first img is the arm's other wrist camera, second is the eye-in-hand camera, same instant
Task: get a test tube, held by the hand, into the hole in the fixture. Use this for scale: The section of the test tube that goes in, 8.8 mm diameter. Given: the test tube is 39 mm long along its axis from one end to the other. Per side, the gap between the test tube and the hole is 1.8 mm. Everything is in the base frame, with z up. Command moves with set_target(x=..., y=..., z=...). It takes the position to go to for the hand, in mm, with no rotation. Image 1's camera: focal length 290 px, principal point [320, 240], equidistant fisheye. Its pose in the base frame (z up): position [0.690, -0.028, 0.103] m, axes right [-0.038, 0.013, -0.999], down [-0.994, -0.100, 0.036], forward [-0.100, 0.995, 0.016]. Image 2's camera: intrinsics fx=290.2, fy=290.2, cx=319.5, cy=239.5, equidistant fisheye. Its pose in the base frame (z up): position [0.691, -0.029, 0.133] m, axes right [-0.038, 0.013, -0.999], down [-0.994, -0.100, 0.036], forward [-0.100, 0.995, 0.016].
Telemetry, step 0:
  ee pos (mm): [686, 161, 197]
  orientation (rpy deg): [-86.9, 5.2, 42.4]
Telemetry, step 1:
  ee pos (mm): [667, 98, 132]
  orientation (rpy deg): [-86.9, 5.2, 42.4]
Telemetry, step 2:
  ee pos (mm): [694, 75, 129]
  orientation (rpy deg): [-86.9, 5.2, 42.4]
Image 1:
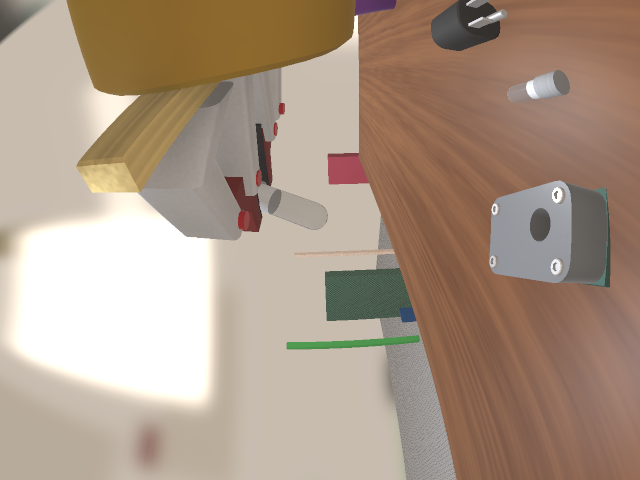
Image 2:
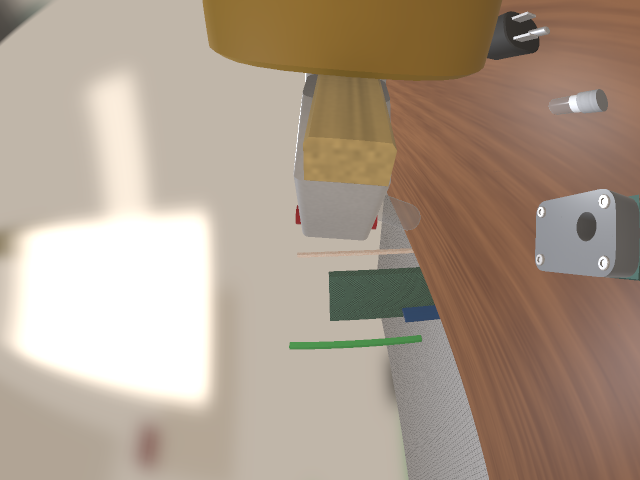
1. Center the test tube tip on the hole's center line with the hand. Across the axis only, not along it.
set_target(x=700, y=70, z=128)
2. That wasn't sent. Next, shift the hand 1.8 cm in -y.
set_target(x=694, y=57, z=129)
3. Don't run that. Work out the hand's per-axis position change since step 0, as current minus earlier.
[8, -86, -68]
